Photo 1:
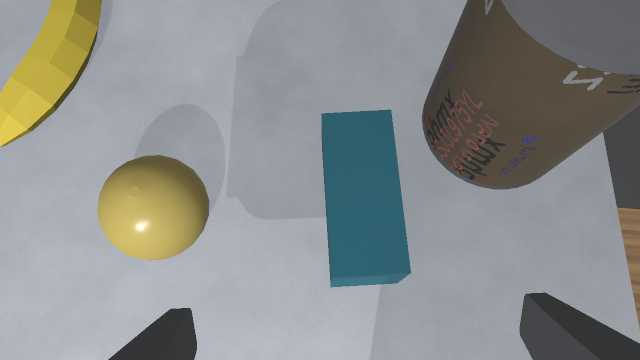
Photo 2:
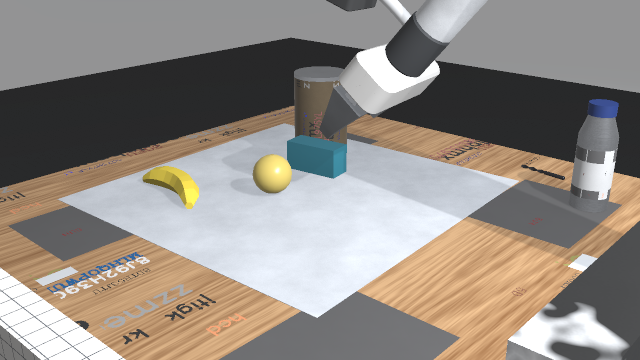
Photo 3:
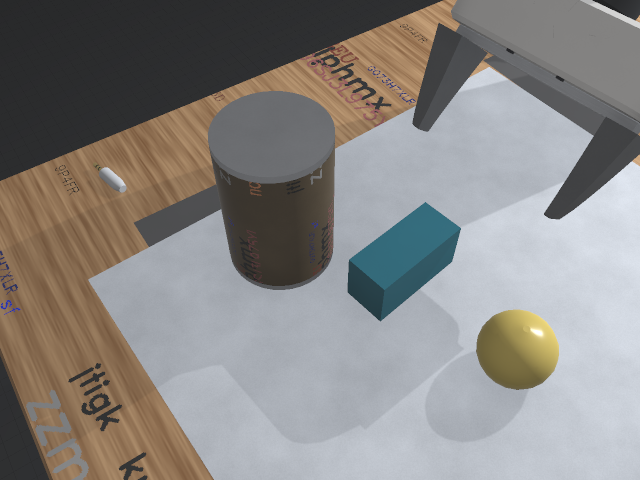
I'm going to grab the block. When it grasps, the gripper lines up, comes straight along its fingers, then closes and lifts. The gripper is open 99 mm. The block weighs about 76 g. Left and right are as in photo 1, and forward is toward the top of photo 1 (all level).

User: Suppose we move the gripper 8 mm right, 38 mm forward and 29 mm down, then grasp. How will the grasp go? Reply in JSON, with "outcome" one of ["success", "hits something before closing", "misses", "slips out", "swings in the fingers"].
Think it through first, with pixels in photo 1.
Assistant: Open fingertips: (243, 226) and (496, 215)
Their height above the table: 45 mm
Way in: clear.
Between the pads: nothing. They close 4 mm short of it.
Answer: {"outcome": "misses"}
